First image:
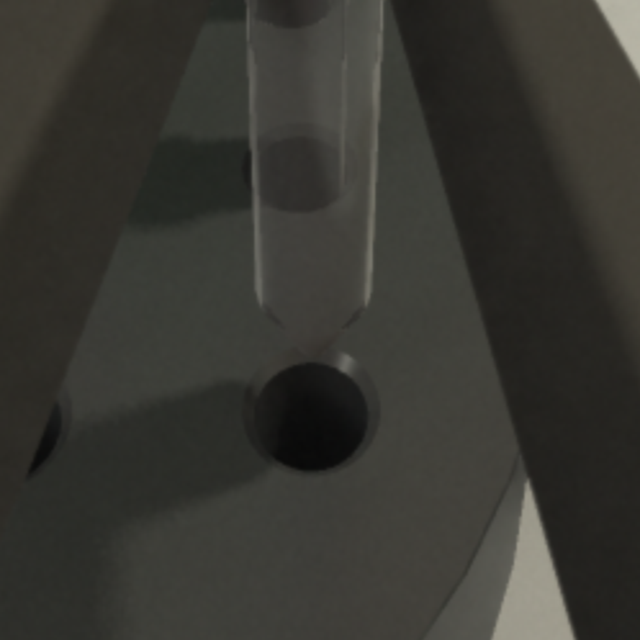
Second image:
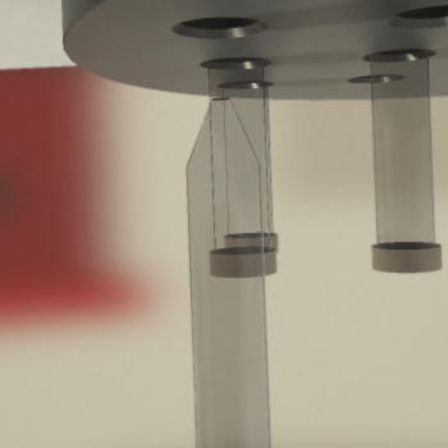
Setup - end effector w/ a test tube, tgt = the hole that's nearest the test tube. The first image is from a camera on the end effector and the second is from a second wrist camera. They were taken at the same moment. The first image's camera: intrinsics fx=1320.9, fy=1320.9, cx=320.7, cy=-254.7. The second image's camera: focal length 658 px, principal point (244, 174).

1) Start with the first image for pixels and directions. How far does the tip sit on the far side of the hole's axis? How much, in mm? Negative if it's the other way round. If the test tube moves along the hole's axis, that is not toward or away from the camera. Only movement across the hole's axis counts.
0.0
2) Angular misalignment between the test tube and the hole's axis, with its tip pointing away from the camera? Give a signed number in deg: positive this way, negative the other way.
2
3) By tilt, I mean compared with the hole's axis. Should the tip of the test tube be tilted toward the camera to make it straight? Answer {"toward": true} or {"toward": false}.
{"toward": true}
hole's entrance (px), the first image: (311, 408)
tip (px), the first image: (313, 344)
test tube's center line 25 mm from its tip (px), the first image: (313, 226)
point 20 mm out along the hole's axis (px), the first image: (311, 317)
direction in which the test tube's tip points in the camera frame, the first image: [-0.01, 0.84, 0.55]
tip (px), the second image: (221, 99)
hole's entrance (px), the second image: (219, 28)
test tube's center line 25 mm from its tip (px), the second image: (225, 223)
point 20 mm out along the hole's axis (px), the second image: (223, 127)
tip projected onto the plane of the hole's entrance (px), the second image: (218, 28)
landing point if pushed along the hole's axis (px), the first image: (313, 407)
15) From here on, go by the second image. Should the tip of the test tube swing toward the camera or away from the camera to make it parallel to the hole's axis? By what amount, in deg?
toward, 2°
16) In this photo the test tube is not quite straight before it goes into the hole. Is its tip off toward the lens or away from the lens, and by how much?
Away from the lens, 2°
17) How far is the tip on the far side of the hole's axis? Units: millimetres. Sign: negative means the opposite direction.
0.0
